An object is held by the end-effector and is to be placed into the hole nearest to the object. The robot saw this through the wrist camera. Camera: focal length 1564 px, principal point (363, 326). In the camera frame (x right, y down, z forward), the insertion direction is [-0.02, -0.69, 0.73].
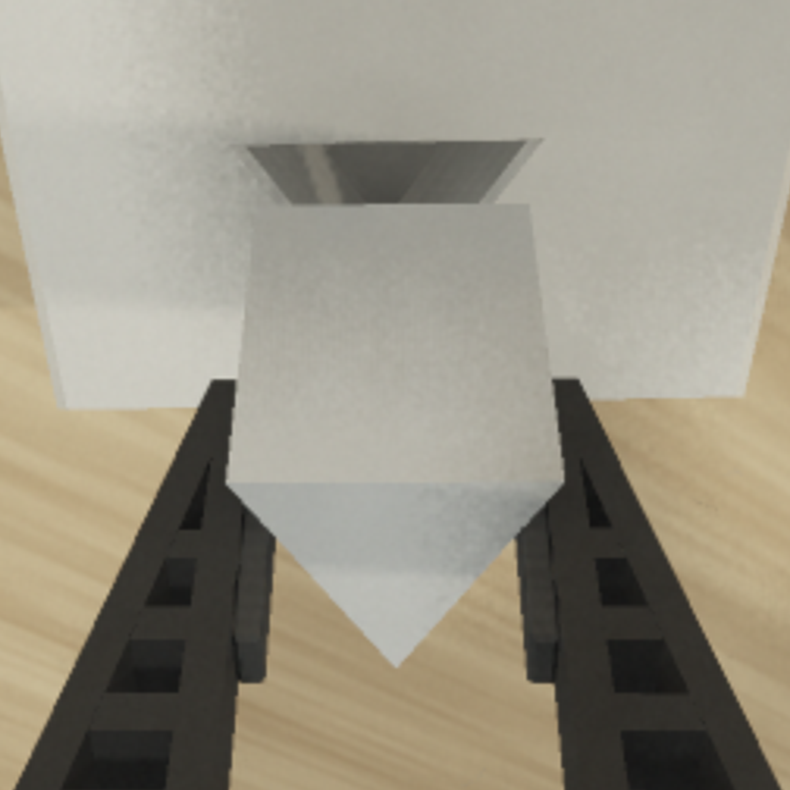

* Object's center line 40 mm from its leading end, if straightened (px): (406, 557)

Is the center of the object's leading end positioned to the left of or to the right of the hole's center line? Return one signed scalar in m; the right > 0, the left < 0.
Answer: 0.000
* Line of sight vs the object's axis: 37°

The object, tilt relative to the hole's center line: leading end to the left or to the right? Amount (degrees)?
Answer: Right, 1°
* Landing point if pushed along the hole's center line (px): (390, 211)
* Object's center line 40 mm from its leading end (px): (395, 537)
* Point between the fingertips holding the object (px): (394, 401)

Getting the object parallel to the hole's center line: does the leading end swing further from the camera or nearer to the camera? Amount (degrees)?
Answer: Nearer, 4°
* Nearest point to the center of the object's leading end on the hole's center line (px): (389, 268)
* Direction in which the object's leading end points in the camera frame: [0.01, -0.63, 0.77]
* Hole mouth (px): (386, 212)
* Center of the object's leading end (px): (392, 267)
